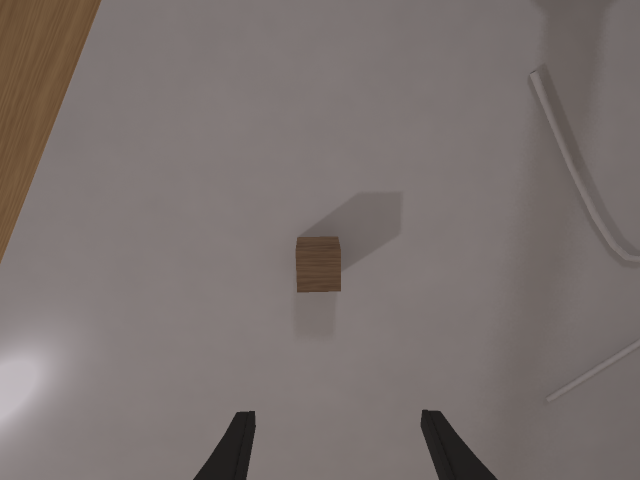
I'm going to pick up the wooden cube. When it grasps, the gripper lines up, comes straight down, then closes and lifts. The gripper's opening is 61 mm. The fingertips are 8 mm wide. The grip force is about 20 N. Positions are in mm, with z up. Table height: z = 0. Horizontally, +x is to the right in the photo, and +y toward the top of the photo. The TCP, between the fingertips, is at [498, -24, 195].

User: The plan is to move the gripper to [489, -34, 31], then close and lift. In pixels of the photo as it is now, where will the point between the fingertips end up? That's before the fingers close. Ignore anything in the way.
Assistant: [312, 270]

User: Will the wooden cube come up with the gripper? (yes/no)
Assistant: yes

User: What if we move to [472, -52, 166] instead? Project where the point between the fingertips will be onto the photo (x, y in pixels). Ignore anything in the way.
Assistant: [276, 419]

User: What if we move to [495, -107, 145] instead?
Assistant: [324, 469]

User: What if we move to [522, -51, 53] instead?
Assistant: [357, 302]

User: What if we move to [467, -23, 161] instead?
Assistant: [264, 359]

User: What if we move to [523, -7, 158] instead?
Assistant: [388, 323]

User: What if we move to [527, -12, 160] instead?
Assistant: [399, 336]

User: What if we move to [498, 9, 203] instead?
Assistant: [342, 353]
